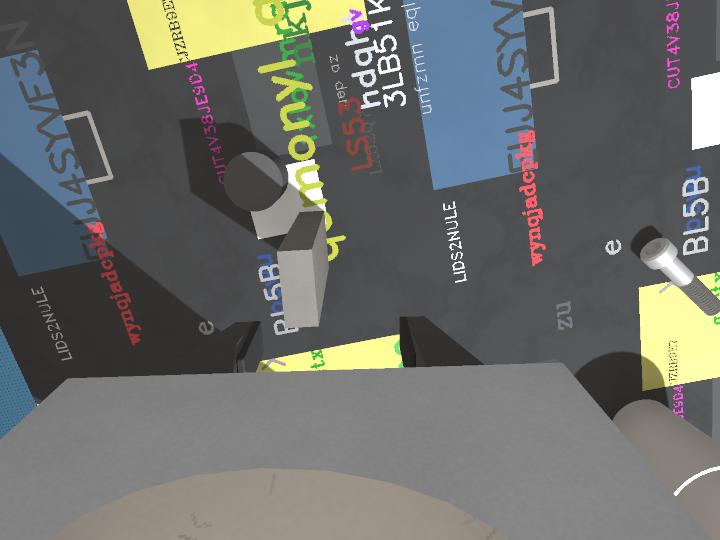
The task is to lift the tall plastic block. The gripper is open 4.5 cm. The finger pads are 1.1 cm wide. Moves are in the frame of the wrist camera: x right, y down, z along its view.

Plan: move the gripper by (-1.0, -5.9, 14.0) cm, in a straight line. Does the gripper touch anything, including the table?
No.

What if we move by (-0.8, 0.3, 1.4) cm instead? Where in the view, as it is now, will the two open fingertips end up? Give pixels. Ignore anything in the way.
(248, 339) and (373, 335)

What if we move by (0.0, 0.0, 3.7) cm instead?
(280, 324) and (392, 320)

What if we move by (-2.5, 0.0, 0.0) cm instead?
(185, 336) and (322, 331)

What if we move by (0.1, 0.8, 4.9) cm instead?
(288, 338) and (393, 335)

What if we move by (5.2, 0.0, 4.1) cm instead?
(407, 322) and (516, 319)

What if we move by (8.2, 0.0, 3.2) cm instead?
(486, 325) and (600, 321)

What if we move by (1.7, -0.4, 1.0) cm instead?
(318, 320) and (446, 316)
